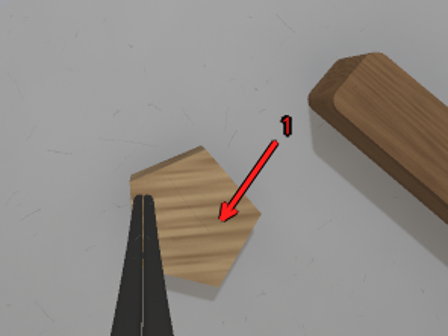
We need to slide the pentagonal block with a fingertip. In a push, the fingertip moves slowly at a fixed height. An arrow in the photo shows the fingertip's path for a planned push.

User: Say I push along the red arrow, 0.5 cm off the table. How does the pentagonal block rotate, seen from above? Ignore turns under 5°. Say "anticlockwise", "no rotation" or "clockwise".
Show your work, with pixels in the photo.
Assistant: The push goes from (275, 143) to (222, 218).
In the photo, it goes mostly down.
The center of mass is at (188, 214).
The push's line passes right of the center of mass.
Pushing down, right of the center of mass, turns it clockwise.
Answer: clockwise
